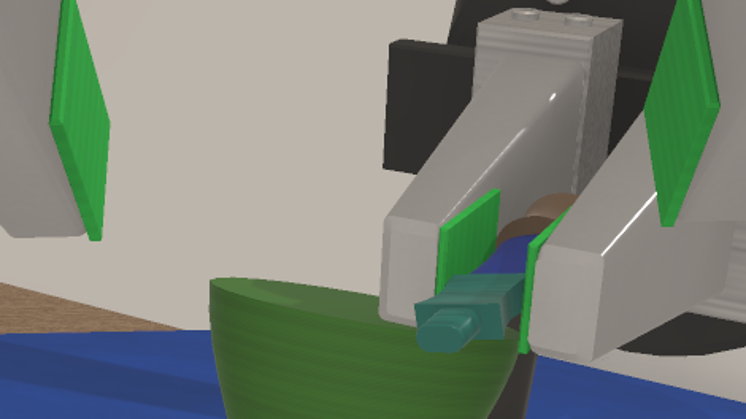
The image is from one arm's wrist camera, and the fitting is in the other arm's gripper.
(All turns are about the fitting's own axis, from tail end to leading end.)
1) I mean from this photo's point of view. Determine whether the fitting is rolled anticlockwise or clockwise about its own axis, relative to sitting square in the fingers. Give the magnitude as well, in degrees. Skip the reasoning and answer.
Anticlockwise, 12 degrees
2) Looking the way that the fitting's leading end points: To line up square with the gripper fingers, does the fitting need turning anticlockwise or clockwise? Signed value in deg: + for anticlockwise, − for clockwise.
12
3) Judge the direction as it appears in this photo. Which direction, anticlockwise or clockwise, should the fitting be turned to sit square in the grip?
Clockwise
